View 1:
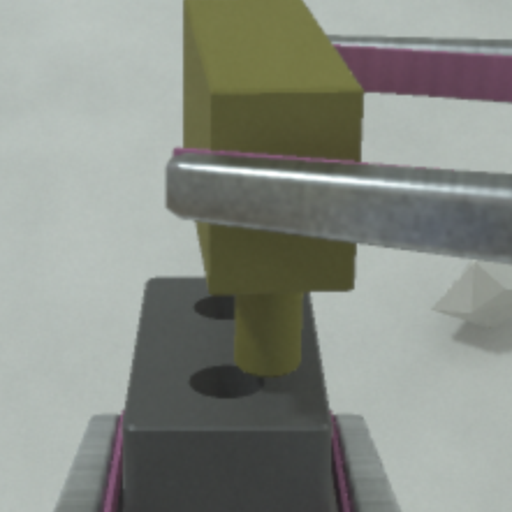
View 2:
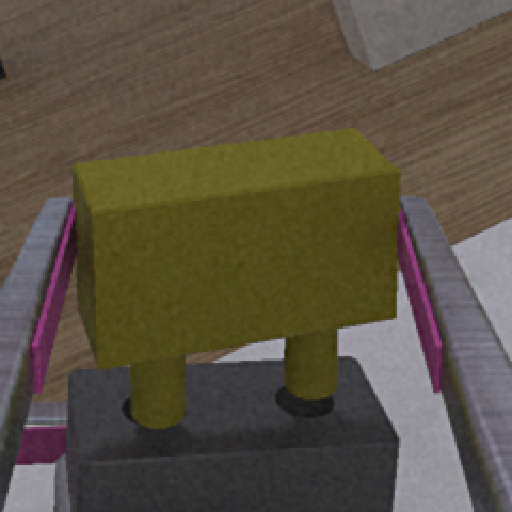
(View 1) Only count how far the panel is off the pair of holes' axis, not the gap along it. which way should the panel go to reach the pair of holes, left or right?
left

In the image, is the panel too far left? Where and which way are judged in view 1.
No

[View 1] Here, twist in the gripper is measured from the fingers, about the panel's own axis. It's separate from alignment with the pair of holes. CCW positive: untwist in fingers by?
-17°

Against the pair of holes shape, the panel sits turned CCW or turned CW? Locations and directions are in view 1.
CCW

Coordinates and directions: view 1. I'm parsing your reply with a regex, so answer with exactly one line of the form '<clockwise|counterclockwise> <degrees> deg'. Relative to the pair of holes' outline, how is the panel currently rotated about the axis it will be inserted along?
counterclockwise 6 deg

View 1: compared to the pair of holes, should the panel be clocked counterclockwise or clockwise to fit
clockwise

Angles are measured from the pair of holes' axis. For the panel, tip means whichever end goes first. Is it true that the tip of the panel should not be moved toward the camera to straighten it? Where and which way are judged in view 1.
No

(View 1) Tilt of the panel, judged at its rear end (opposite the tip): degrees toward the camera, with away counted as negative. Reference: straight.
4°

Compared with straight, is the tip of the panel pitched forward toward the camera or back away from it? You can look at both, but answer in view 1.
The tip is pitched back away from the camera.
